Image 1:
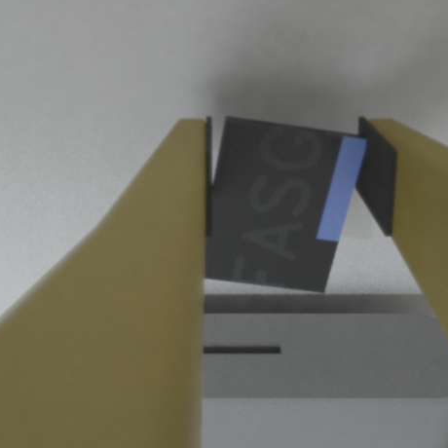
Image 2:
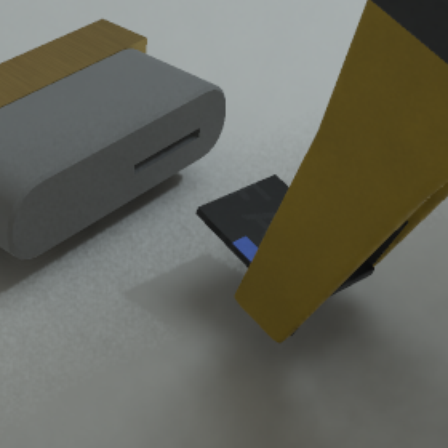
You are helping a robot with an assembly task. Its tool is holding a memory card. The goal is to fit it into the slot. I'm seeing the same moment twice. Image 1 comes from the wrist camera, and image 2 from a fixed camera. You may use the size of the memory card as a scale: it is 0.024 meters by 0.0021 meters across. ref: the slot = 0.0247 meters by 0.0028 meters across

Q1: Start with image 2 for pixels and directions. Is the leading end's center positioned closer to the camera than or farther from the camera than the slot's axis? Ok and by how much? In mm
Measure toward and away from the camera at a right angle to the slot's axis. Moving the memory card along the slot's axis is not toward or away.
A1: 7.0 mm closer
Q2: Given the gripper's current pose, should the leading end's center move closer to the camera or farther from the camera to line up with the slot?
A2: farther
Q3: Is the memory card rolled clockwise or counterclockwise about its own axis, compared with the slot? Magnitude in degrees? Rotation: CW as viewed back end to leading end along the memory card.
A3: 0.0°
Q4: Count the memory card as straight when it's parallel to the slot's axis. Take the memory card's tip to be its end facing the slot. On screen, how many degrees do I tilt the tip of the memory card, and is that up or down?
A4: 16.0°, down
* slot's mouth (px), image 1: [223, 348]
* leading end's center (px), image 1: [260, 282]
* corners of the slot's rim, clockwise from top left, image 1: [166, 342], [281, 342], [282, 354], [165, 354]
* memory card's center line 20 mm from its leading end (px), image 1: [281, 189]
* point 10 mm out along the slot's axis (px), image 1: [224, 319]
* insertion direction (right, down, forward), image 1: [0.00, 0.81, 0.58]
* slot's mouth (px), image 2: [167, 150]
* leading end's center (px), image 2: [236, 193]
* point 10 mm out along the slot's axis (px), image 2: [199, 166]
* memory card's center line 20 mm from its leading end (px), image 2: [296, 252]
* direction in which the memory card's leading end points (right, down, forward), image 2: [-0.56, -0.58, 0.59]
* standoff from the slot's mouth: 25.5 mm
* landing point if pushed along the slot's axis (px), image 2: [151, 149]
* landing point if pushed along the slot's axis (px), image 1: [254, 362]
